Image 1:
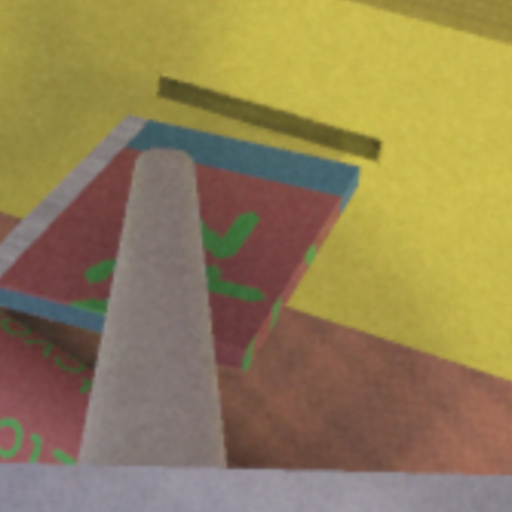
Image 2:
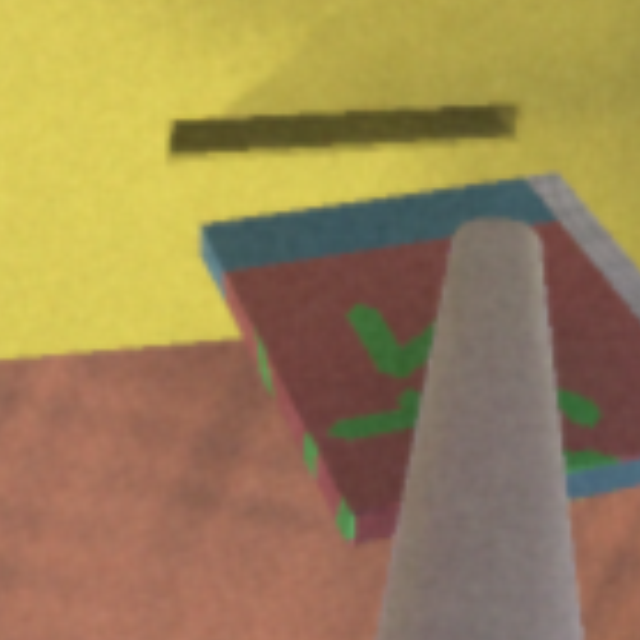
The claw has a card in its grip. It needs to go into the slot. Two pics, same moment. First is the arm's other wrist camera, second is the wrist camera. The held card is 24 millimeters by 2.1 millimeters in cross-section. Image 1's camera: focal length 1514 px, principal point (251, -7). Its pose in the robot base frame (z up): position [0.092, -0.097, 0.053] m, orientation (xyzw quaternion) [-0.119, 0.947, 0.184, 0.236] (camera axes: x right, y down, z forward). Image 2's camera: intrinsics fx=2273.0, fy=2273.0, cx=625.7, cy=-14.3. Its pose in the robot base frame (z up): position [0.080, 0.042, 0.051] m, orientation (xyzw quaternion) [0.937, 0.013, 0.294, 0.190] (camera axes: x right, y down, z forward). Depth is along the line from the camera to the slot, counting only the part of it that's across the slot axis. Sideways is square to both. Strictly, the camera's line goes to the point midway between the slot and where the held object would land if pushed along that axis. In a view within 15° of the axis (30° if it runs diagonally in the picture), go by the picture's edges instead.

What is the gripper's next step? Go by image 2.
Roll the card 5° clockwise, as seen from its rear end. Shift the card 1.2 mm to the right and 0.7 mm toward the viewer. Then push it straight in.
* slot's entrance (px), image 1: (265, 119)
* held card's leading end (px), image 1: (241, 148)
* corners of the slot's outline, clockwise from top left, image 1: (157, 76), (380, 142), (376, 163), (155, 97)
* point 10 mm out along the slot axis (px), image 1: (231, 161)
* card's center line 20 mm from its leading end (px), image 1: (161, 249)
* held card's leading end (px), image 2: (382, 210)
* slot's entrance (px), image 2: (351, 130)
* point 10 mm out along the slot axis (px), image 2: (397, 197)
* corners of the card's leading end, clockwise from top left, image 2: (198, 222), (556, 170), (554, 198), (198, 252)
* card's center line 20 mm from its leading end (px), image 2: (490, 369)
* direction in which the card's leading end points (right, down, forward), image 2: [-0.40, -0.37, 0.84]
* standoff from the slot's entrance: 9.2 mm
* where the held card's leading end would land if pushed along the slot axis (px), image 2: (341, 148)
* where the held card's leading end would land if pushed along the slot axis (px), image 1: (272, 109)
